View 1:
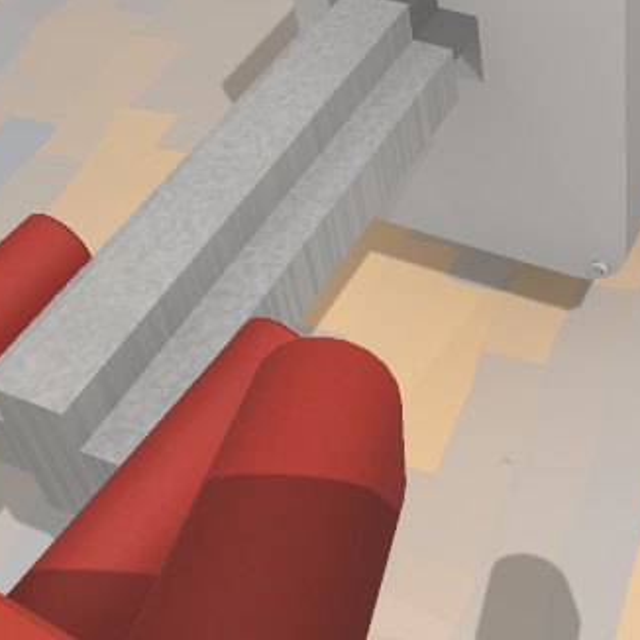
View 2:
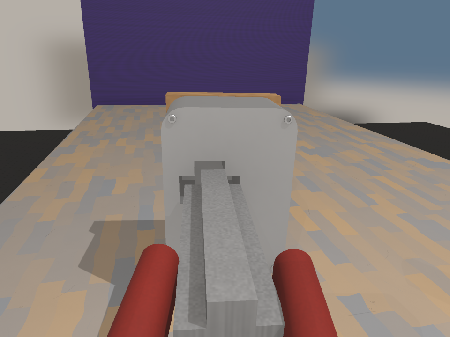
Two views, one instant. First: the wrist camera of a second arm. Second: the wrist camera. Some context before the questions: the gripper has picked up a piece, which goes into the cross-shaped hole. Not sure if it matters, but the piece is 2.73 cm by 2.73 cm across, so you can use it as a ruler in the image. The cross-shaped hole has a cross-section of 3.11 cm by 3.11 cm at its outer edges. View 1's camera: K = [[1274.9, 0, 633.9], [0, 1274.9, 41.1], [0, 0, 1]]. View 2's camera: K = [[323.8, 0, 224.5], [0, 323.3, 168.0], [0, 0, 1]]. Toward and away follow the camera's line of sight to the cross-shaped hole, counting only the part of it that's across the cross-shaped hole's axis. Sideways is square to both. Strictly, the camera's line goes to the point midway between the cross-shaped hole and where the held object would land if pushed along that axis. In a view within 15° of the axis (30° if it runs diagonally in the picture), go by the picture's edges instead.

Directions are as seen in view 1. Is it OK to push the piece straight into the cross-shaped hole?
Yes. It's lined up and straight, so push it straight in.

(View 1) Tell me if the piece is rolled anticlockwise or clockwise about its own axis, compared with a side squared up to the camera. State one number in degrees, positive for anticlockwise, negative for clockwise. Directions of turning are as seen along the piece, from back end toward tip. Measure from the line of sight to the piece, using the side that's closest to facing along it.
35
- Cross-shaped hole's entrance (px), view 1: [404, 31]
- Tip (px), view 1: [387, 57]
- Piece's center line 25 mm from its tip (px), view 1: [312, 148]
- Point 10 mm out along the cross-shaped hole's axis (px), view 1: [377, 64]
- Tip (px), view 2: [212, 195]
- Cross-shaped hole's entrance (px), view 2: [209, 189]
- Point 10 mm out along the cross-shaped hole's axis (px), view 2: [210, 197]
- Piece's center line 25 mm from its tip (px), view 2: [215, 220]
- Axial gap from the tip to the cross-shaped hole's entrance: 8.2 mm
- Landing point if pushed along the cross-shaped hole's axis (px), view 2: [211, 188]
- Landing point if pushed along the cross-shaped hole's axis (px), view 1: [409, 30]
